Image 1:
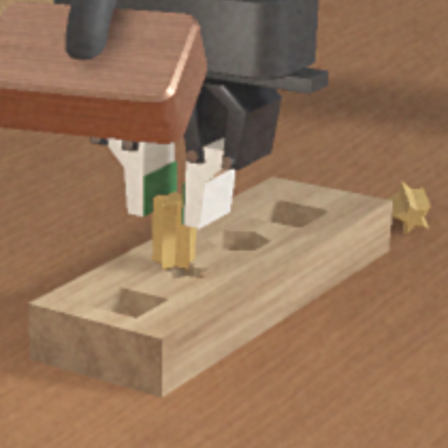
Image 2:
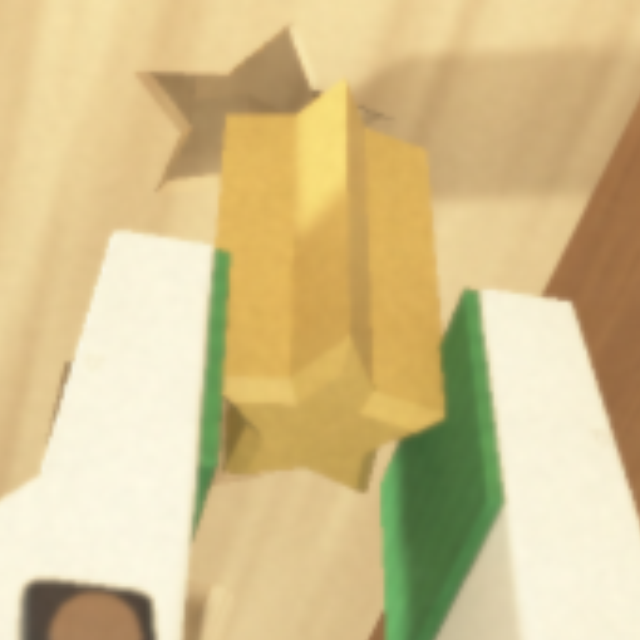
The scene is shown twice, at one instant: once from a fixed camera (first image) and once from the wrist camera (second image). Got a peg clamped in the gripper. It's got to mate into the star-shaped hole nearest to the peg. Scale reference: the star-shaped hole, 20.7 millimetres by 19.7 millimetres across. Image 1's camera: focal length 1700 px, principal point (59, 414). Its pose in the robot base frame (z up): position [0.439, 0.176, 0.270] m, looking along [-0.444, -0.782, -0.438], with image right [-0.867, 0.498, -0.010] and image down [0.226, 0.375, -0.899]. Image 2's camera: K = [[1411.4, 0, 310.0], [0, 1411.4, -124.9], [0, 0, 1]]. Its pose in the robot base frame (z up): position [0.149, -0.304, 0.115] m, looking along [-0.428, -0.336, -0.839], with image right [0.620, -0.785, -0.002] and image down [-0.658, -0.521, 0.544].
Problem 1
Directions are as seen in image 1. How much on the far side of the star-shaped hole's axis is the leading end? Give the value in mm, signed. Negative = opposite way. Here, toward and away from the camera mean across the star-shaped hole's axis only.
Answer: 2.2
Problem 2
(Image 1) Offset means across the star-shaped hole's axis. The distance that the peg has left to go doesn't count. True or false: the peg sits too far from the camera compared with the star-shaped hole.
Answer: True
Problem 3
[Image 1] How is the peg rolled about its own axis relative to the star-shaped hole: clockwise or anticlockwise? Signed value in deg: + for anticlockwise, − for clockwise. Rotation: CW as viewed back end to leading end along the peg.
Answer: 1
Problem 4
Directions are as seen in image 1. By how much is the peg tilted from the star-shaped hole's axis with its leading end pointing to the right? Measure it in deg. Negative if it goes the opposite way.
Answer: 0
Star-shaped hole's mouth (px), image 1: (185, 270)
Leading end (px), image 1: (174, 264)
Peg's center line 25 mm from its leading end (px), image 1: (175, 205)
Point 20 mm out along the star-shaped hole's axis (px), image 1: (187, 222)
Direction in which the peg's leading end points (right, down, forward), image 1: [0.00, 0.90, 0.44]
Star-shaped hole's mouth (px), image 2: (259, 129)
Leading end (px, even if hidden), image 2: (319, 146)
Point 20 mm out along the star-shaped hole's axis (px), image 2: (250, 314)
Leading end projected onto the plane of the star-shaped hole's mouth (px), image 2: (319, 135)
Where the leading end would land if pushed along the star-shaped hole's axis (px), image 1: (173, 267)
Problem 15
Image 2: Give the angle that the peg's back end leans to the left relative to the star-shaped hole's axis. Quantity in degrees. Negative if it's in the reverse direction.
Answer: 0
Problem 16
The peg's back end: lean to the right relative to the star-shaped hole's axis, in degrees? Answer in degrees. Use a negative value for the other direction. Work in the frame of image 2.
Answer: 0
